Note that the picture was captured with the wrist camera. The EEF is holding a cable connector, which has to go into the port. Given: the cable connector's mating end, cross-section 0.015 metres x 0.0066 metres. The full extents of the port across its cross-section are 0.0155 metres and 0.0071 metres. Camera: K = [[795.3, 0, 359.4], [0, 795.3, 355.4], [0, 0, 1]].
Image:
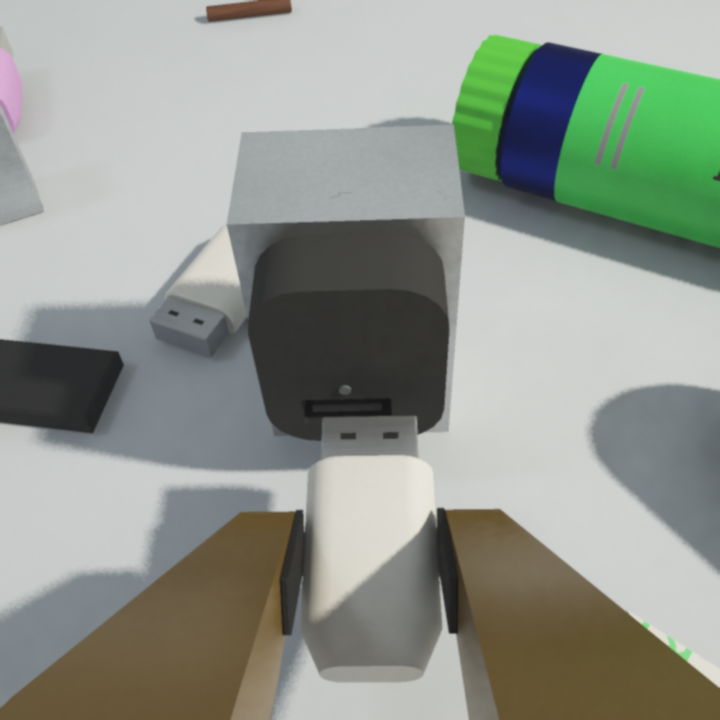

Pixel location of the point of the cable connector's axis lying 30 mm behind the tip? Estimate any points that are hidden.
(371, 607)
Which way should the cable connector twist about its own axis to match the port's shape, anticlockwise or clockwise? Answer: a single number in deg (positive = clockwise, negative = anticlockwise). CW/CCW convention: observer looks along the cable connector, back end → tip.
-1
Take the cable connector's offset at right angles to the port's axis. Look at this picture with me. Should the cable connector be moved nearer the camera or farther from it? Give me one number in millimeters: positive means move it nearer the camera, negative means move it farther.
-5.3 mm
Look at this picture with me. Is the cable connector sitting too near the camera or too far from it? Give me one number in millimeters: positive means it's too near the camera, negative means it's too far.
+5.3 mm
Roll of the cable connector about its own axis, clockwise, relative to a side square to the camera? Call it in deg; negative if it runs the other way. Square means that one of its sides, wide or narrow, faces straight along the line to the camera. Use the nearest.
-1
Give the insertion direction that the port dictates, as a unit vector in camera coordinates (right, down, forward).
[0.00, -0.77, 0.64]
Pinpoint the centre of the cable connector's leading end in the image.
(369, 427)
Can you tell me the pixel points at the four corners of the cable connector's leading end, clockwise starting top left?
(322, 416), (416, 414), (415, 438), (324, 439)
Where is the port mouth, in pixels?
(347, 411)
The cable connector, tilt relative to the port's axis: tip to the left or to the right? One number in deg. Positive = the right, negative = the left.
0
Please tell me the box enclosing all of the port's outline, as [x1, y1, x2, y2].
[300, 398, 392, 424]
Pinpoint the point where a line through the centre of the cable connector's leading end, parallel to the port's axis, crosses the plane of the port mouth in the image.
(369, 393)
